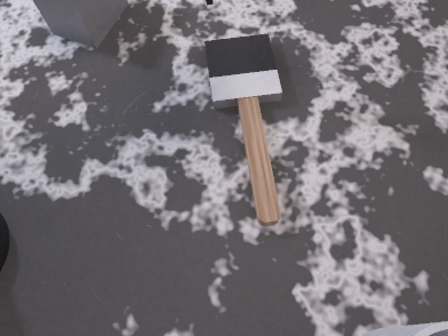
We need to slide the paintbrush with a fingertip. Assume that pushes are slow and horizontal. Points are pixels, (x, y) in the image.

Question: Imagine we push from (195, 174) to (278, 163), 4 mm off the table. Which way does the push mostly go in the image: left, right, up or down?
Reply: right

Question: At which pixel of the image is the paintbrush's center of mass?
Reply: (247, 98)

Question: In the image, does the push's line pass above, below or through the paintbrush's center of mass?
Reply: Below it

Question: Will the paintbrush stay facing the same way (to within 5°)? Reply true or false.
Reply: false
